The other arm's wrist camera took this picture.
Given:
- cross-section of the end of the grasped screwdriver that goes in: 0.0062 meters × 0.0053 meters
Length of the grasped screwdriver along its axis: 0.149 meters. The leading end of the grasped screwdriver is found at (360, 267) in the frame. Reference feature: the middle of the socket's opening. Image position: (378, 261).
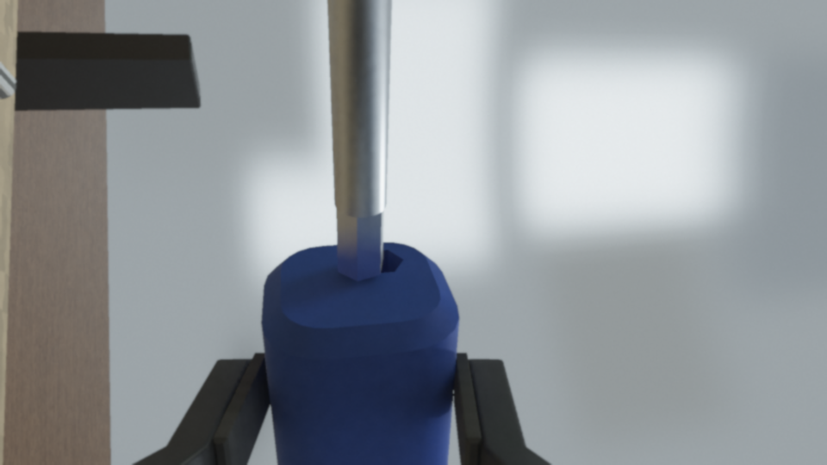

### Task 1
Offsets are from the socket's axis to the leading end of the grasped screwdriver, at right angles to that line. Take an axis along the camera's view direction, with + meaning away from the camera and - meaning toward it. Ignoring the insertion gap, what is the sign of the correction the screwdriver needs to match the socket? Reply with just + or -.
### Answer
+

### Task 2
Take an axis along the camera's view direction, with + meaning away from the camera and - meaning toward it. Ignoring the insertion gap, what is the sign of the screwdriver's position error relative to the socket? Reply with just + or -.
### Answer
-

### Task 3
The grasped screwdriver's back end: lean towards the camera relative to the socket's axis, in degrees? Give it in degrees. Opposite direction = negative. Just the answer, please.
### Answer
9

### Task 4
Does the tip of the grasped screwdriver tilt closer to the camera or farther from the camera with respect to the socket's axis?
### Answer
Farther

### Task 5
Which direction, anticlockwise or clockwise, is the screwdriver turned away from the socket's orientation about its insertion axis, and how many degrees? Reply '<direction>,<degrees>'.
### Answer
anticlockwise,16

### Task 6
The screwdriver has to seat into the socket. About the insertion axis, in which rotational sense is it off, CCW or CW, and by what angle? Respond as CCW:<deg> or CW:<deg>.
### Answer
CCW:16

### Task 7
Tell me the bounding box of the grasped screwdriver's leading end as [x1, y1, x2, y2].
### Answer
[338, 253, 382, 282]

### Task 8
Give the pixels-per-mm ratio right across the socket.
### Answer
7.5

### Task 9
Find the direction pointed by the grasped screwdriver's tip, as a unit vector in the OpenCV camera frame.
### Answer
[-0.05, 0.80, 0.59]

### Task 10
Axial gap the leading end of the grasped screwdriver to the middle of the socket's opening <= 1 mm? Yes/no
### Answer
Yes

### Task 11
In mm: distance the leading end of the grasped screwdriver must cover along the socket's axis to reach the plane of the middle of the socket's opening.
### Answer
1 mm

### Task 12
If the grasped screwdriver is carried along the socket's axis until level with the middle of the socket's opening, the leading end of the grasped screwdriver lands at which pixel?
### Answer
(360, 271)
